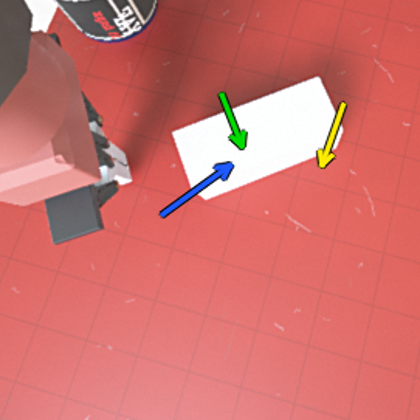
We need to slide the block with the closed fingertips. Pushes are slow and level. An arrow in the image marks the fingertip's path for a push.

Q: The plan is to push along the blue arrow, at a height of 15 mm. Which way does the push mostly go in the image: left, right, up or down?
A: right

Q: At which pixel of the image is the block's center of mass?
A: (259, 140)

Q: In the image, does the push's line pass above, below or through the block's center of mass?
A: Through it

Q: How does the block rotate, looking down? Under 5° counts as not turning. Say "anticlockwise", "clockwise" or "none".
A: none
